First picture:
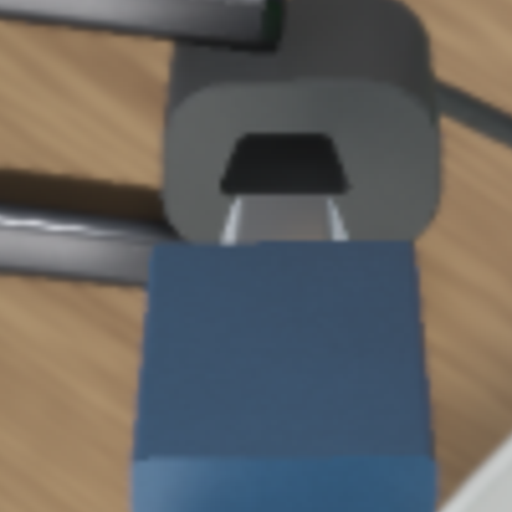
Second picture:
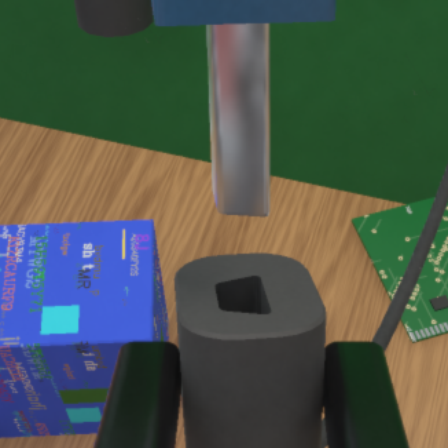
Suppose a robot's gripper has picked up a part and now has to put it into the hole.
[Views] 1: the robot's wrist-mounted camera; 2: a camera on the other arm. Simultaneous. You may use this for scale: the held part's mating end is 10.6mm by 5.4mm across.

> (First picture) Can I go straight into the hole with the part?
Yes. It's lined up and straight, so guide it straight in.
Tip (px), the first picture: [284, 222]
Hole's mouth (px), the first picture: [284, 164]
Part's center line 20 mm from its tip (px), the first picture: [284, 345]
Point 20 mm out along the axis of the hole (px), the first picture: [284, 276]
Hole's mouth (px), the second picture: [241, 295]
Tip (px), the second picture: [239, 202]
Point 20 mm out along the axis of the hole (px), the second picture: [237, 114]
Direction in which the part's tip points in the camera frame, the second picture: [0.01, 0.85, 0.53]
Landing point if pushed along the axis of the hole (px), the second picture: [241, 295]
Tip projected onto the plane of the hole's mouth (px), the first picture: [284, 164]
